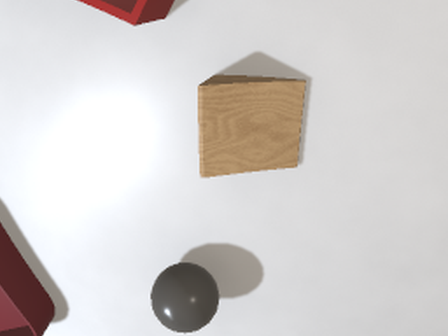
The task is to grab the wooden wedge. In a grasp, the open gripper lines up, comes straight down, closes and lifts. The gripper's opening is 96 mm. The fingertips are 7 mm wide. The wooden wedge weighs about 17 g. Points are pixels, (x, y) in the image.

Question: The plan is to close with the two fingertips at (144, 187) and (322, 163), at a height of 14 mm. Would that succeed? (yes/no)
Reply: no
